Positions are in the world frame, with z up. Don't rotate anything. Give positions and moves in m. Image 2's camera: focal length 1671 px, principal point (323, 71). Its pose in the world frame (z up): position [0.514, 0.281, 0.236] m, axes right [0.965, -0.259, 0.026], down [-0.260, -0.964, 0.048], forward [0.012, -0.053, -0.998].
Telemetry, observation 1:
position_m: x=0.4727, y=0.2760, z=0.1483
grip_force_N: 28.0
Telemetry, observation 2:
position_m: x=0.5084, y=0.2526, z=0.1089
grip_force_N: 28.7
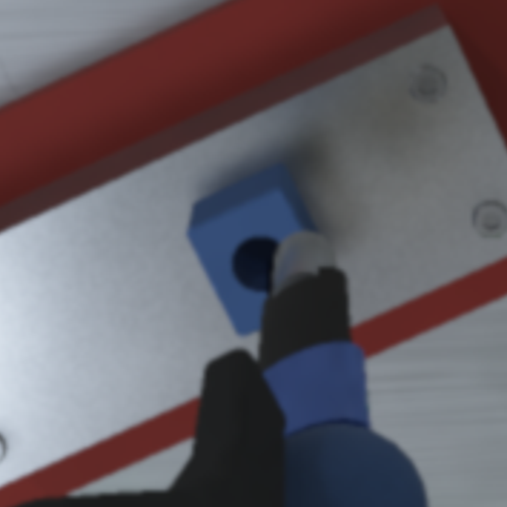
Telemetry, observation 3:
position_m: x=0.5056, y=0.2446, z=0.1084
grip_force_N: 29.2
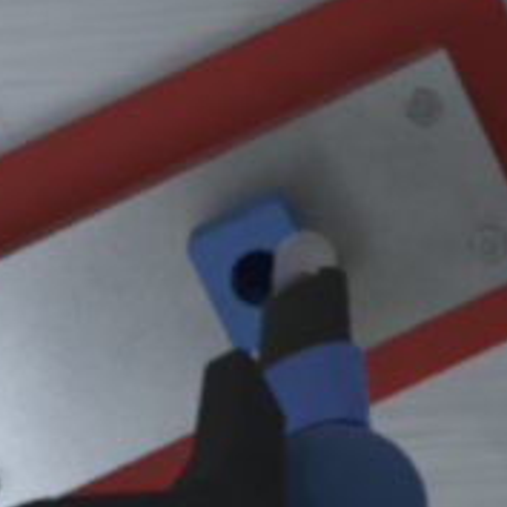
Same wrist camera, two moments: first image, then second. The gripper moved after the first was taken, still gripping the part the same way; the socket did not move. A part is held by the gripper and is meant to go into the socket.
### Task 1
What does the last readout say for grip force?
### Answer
29.2 N

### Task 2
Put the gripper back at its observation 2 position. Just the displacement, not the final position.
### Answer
x=0.0028, y=0.0080, z=0.0005
